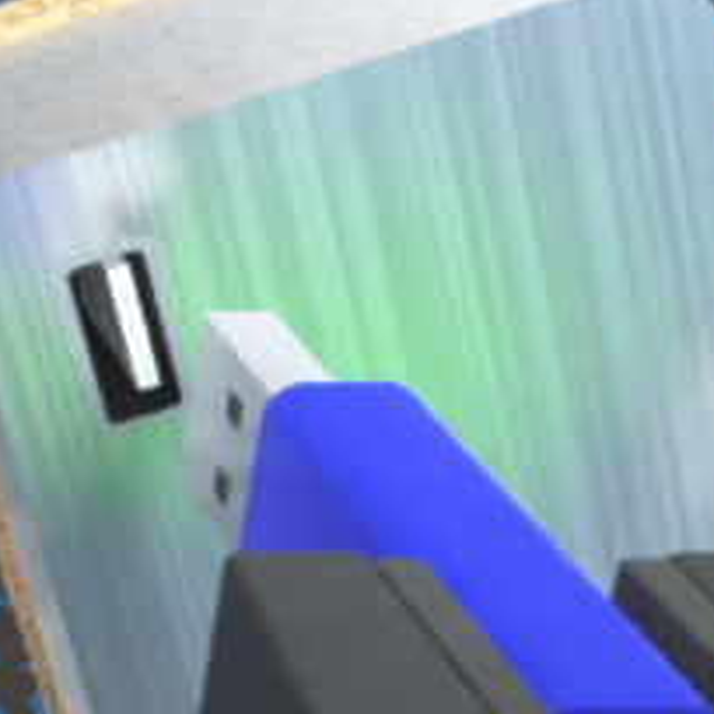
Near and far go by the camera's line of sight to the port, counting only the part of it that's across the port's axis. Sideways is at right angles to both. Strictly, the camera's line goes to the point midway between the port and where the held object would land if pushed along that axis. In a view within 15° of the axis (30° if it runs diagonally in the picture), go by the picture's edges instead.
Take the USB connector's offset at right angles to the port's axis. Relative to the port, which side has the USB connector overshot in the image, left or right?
Right
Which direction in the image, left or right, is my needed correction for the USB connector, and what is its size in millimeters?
Left, 3.0 mm
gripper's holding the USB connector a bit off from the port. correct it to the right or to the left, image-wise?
to the left
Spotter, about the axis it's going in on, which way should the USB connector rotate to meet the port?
Counterclockwise
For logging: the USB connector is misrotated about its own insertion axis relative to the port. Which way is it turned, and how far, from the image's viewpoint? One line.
clockwise 20 degrees
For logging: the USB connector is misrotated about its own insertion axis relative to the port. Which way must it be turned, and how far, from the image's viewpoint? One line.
counterclockwise 20 degrees
